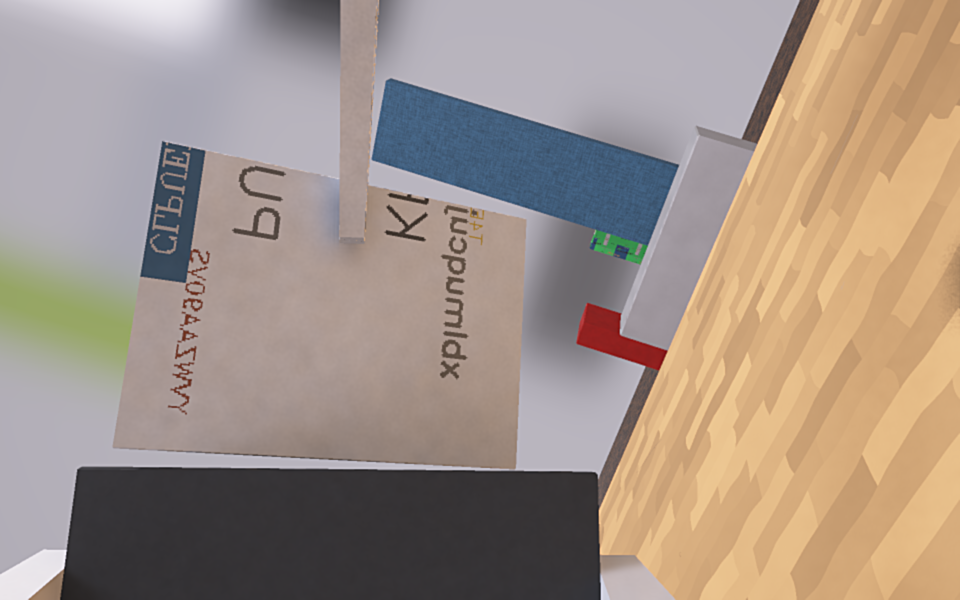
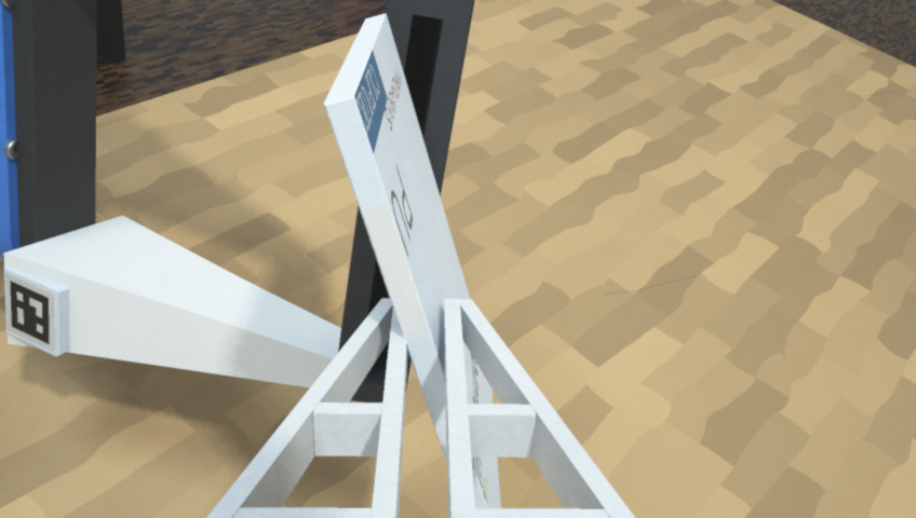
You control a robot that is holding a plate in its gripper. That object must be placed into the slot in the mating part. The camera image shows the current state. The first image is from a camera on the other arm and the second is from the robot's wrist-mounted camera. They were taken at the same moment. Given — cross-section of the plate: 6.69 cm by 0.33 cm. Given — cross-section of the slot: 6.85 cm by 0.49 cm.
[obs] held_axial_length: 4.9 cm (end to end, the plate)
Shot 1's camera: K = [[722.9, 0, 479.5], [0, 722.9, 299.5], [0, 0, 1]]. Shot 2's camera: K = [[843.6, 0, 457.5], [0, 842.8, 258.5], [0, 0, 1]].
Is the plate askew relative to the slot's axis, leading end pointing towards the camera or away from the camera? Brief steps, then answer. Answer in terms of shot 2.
If it were straight, the plate would be seen about 20° from end-on
It's seen about 23° from end-on
Its rear end leans 23 - 20 = 3° away from the camera, so its leading end points towards the camera
Final answer: Towards
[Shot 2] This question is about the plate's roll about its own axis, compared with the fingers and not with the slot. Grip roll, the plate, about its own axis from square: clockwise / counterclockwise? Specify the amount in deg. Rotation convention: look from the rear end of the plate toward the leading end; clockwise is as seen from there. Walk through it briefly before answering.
Across its leading end, its midline runs from [424, 211] to [443, 207]
Square in the fingers, that would run from [424, 209] to [443, 209]
So it's rolled about 16° counterclockwise
Final answer: 16 degrees counterclockwise
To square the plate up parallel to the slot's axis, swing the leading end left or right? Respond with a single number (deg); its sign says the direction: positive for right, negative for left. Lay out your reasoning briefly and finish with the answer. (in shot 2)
Leading end at [433, 209]
30 mm back along its center line: [430, 292]
If it were straight, that would be at [433, 284]
The difference has a component of 2.2 px left
At about 7.2 px/mm, that's 2.2 / 7.2 = 0.3 mm
Its rear end leans asin(0.3 / 30) = 1° that way, so its leading end points right
Final answer: -1
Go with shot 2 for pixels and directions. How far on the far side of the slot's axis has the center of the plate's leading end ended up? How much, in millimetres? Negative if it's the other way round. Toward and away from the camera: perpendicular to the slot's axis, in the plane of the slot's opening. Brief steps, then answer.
Shot 2: leading end at [433, 209], slot at [396, 217]
Shot 1: leading end at [334, 460], slot at [346, 469]
Let g be the gap along the axis, d the offset away from shot 2's camera, and s the offset to the right in shot 2
s ≈ 6.3 mm
In shot 2 it looks -2.2 mm out along the axis: 0.36 g + 0.93 d - 0.06 s = -2.2
In shot 1 it looks 1.5 mm out along the axis: 1.0 g = 1.5
Solving: g = 1.5 mm, d = -2.5 mm
Final answer: -2.5
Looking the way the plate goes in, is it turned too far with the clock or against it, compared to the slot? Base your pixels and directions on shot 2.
Against it
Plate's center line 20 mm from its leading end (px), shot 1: [346, 341]
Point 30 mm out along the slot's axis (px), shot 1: [355, 285]
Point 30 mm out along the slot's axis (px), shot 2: [387, 292]
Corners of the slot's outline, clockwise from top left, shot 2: [412, 14], [443, 19], [383, 386], [357, 382]
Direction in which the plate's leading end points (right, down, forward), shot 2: [-0.01, -0.44, 0.90]
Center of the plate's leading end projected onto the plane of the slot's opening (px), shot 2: [434, 206]
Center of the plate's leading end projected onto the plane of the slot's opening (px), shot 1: [334, 468]
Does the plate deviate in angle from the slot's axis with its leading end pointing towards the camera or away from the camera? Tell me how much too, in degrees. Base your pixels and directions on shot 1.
1 degree away
